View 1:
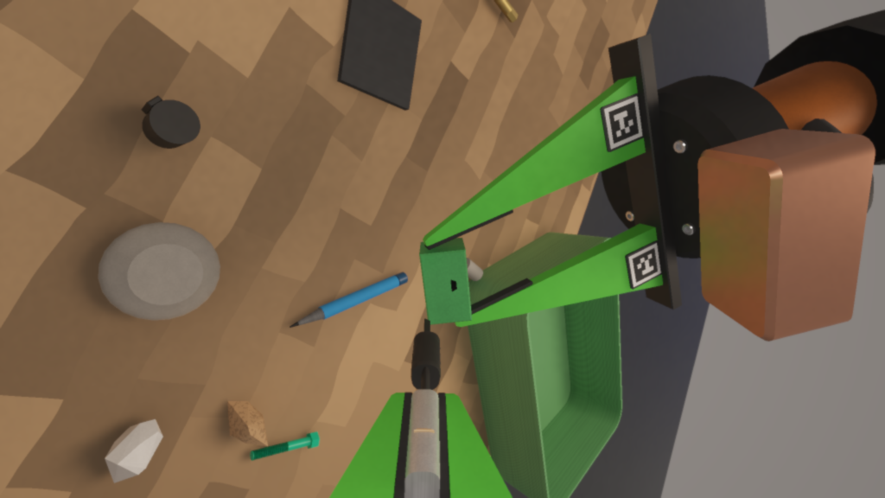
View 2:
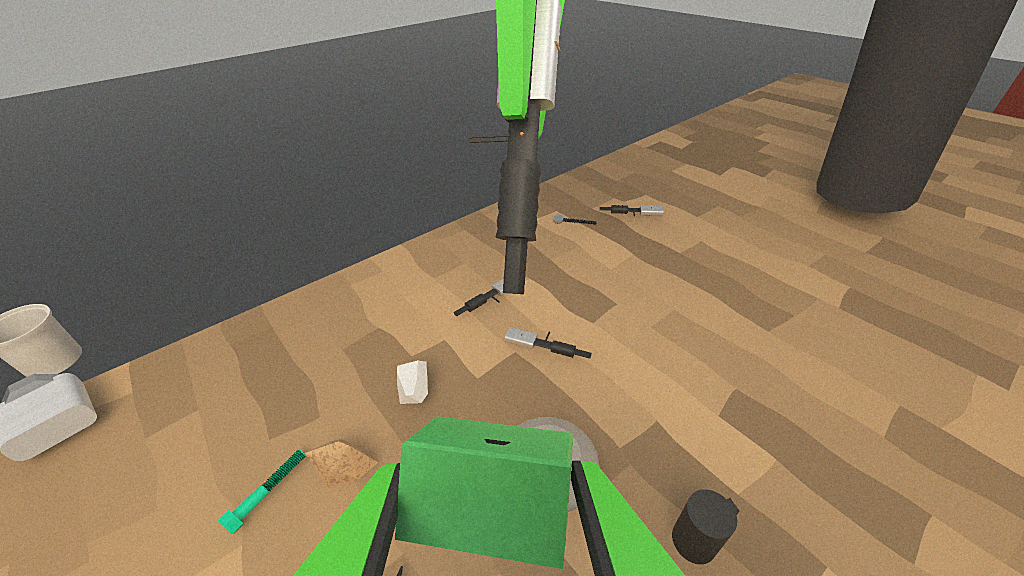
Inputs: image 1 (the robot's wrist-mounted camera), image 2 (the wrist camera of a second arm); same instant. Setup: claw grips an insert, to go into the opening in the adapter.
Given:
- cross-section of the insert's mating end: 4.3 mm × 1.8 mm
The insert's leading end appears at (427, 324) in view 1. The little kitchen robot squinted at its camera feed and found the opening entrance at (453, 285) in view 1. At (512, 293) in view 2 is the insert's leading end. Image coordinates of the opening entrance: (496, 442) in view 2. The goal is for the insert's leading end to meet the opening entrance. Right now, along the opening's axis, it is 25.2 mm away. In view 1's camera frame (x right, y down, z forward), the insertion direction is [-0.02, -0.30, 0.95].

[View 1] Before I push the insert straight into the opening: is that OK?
No. Roll the insert 8 degrees counterclockwise, as seen from its tail end. Move the insert 9.1 mm right and 1.3 mm towards the camera. Then guide it straight in.
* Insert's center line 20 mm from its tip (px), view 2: (519, 189)
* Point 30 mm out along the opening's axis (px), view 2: (509, 265)
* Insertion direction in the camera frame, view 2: [-0.07, 1.00, -0.01]
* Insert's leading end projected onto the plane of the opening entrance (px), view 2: (502, 426)
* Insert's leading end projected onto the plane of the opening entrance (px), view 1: (428, 290)
